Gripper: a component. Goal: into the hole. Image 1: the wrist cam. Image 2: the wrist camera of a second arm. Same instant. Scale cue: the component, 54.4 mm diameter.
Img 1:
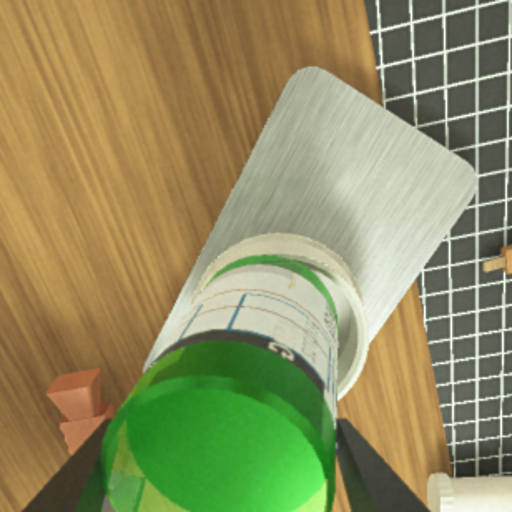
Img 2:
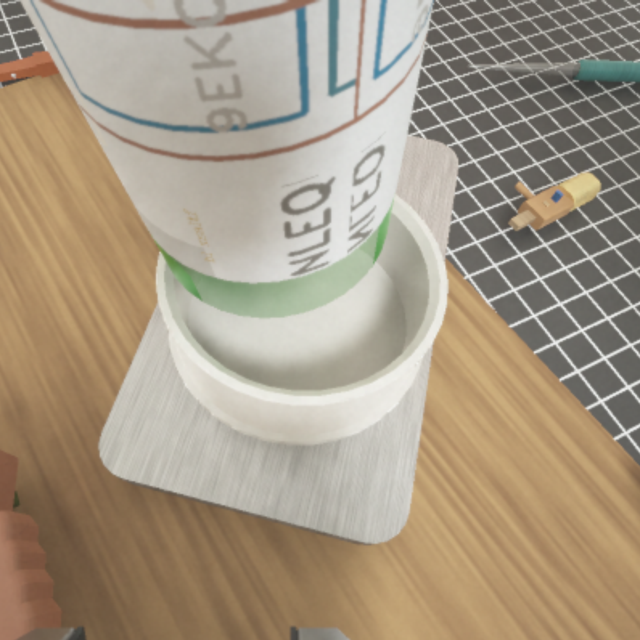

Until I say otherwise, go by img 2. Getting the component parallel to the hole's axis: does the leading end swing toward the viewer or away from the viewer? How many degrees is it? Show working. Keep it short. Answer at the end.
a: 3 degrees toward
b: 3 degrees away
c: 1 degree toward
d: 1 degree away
Leading end at (273, 222)
30 mm back along its center line: (255, 108)
If it were straight, that would be at (274, 103)
The difference has a component of 5.4 px toward the viewer
At about 3.81 px/mm, that's 5.4 / 3.81 = 1.4 mm
Its tail end leans asin(1.4 / 30) = 3° that way, so its leading end points away from the viewer
Final answer: a

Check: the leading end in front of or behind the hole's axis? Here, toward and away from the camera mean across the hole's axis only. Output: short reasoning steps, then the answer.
Img 2: leading end at (273, 222), hole at (303, 268)
Img 1: leading end at (265, 325), hole at (277, 344)
Let g be the gap along the axis, d the offset away from img 2's camera, and s the offset to the right in img 2
s ≈ -7.9 mm
In img 2 it looks 9.9 mm out along the axis: 0.61 g + 0.79 d + 0.05 s = 9.9
In img 1 it looks -7.7 mm out along the axis: 0.37 g - 0.86 d + 0.36 s = -7.7
Solving: g = 6.1 mm, d = 8.3 mm
Final answer: Behind

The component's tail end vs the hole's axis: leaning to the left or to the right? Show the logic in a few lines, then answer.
Leading end at (273, 222)
30 mm back along its center line: (255, 108)
If it were straight, that would be at (274, 103)
The difference has a component of 18.8 px to the left
At about 5.58 px/mm, that's 18.8 / 5.58 = 3.4 mm
Its tail end leans asin(3.4 / 30) = 7° that way, so its leading end points to the right
Final answer: Left
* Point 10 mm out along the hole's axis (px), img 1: (278, 354)
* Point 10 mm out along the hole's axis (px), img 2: (306, 240)
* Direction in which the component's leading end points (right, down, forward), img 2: [0.08, 0.34, 0.94]
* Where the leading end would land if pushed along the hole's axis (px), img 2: (273, 239)
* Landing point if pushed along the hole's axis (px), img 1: (265, 320)

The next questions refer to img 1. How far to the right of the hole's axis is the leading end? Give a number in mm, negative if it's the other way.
-4.3

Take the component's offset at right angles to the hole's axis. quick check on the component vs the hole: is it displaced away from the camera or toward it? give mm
toward the camera, 10.6 mm

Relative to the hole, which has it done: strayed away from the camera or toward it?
toward
